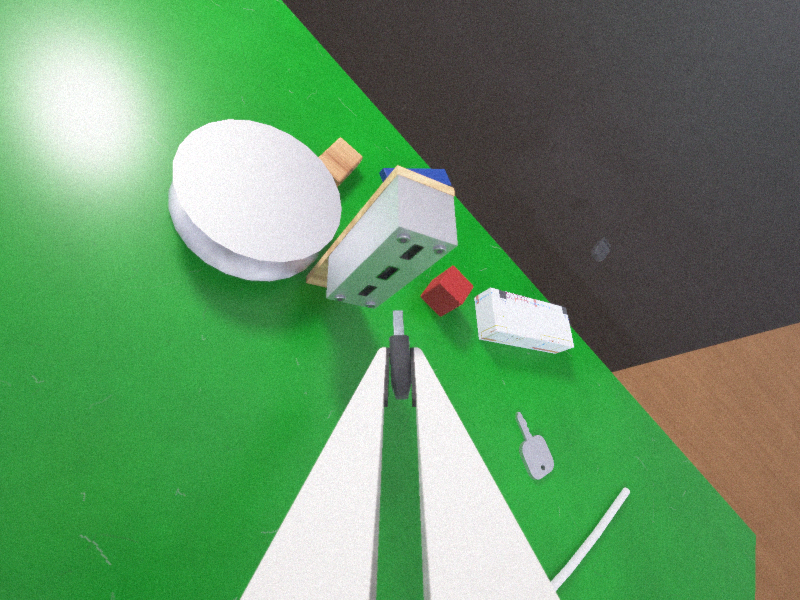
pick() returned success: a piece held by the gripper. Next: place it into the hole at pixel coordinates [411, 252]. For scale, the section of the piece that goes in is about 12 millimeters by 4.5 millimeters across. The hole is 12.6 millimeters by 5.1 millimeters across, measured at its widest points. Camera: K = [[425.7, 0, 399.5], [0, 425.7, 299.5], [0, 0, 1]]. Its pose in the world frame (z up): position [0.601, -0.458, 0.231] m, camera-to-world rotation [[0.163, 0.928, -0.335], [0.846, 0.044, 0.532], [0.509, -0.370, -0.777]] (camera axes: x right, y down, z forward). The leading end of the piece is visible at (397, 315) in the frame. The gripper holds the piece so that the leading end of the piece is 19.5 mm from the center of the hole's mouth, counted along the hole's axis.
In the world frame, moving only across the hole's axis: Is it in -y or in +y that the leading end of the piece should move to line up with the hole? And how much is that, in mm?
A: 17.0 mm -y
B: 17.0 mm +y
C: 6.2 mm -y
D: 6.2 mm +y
C

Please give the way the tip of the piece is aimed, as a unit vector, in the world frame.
[-0.99, 0.13, 0.00]

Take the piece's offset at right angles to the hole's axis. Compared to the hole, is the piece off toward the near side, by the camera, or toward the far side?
Toward the far side, 23.2 mm.

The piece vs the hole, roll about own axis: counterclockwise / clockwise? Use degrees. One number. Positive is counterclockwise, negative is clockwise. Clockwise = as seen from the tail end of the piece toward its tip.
31

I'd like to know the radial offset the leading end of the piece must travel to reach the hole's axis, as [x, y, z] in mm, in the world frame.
[-1.1, -6.2, 23.3]

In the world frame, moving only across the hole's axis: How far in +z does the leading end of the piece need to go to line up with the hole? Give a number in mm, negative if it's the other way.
23.3

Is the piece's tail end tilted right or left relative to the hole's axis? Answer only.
right

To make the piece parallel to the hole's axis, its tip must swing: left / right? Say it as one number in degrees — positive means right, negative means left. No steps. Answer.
2

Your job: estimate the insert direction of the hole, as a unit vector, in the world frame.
[-0.99, 0.17, 0.00]

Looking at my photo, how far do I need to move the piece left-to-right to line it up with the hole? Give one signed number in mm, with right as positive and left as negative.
+6.9 mm

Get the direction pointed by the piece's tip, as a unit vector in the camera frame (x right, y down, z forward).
[-0.05, -0.91, 0.40]

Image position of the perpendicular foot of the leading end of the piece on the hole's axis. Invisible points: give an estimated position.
(413, 293)

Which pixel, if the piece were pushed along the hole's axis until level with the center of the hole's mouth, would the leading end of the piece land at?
(397, 277)
